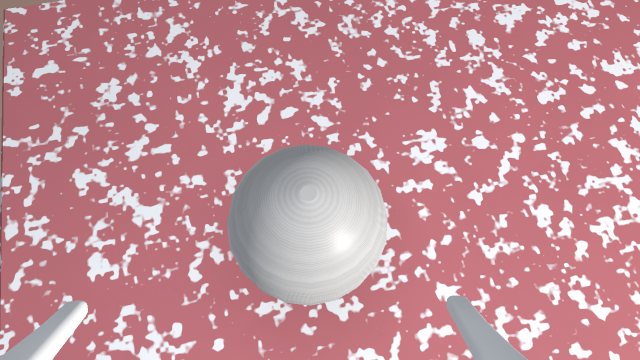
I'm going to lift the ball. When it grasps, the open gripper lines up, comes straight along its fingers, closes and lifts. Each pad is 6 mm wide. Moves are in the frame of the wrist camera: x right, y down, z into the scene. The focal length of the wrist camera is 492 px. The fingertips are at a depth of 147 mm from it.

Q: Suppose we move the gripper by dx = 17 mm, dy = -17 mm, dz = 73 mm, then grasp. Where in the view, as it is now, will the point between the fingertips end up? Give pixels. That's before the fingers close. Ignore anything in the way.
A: [324, 226]

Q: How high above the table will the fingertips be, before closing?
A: 43 mm

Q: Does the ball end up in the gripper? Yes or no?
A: Yes
